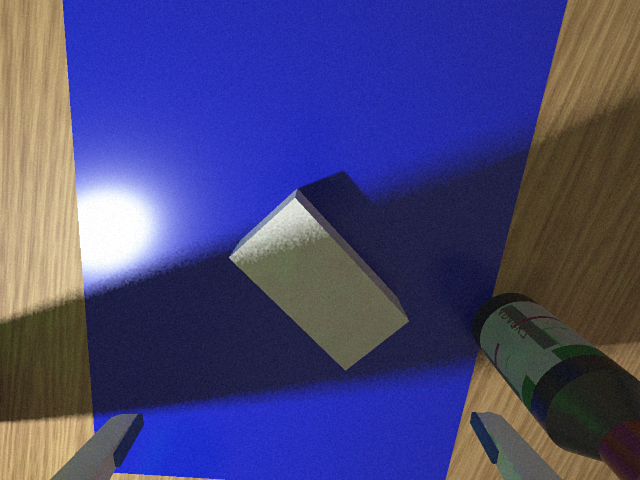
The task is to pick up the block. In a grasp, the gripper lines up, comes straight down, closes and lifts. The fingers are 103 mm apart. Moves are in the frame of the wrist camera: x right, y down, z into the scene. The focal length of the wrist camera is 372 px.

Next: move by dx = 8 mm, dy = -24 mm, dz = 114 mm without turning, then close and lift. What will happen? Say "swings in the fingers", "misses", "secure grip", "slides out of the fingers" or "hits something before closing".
misses

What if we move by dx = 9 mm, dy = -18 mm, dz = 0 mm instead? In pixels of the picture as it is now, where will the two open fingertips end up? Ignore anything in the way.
(172, 362) and (498, 361)
